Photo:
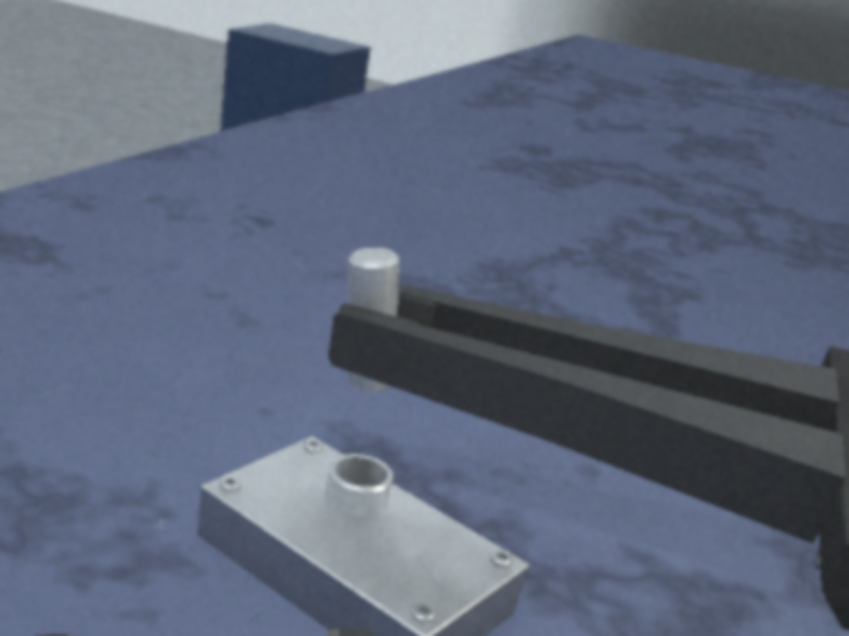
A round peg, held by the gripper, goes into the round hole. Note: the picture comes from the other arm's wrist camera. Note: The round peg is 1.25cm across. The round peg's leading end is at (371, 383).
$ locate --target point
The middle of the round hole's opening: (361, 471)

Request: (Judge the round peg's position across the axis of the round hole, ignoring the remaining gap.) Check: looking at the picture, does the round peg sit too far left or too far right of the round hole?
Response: Too far left
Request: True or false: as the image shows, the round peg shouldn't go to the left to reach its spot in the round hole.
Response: True
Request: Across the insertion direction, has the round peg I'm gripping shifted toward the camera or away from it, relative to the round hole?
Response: It has shifted away from the camera.
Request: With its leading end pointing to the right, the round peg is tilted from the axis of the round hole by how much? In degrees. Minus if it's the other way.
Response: +8
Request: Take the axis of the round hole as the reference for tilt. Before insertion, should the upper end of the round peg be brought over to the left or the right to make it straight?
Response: right
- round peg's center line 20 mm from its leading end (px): (372, 314)
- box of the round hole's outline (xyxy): [334, 456, 387, 486]
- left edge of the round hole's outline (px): (334, 466)
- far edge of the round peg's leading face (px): (372, 375)
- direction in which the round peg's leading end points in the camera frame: [0.03, 0.84, 0.54]
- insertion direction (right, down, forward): [-0.11, 0.83, 0.55]
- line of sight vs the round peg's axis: 63°
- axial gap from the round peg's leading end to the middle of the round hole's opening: 0.0212 m
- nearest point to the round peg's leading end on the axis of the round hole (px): (373, 403)
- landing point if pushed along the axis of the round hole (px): (359, 450)
